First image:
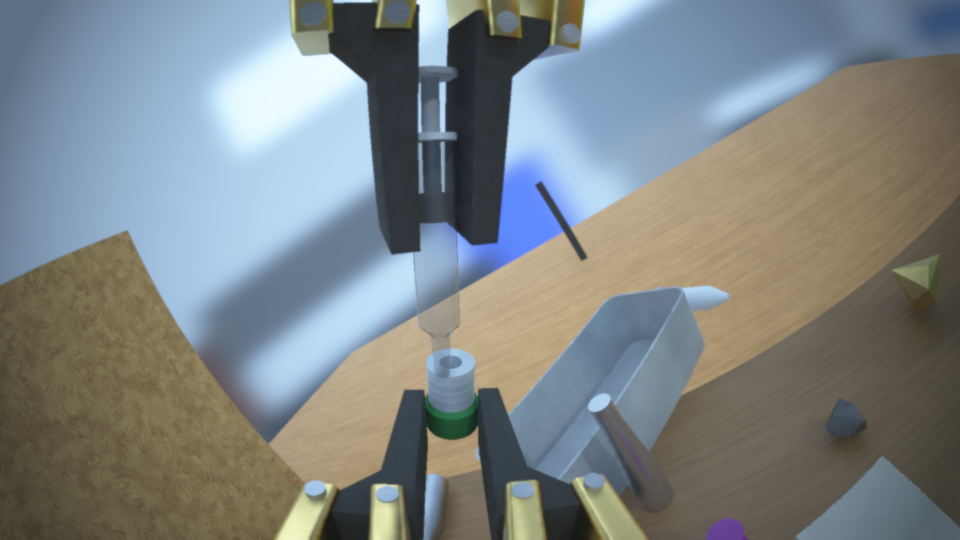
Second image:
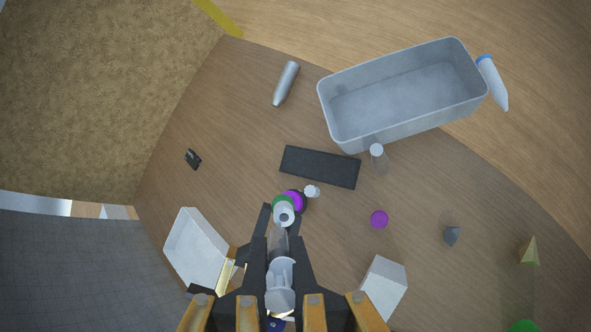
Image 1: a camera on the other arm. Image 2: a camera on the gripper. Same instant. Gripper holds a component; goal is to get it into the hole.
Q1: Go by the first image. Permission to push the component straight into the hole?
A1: No. Tilt the component's back end 4 degrees closer to the camera, pivoting on its tip. Shift the component 2 mm right and 6 mm farther from the camera. Then push it straight in.
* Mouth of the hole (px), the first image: [450, 362]
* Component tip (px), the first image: [442, 373]
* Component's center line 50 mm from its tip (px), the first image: [432, 191]
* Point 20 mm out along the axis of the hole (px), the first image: [449, 301]
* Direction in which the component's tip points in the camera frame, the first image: [0.01, 0.95, 0.31]
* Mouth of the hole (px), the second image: [284, 217]
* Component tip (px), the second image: [278, 224]
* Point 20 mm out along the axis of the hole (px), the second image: [285, 231]
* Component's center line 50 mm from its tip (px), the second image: [279, 263]
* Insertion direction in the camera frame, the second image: [-0.09, -0.20, 0.98]
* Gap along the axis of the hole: 0 mm
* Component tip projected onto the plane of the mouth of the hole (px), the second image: [278, 224]
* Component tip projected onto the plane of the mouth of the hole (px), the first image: [443, 374]
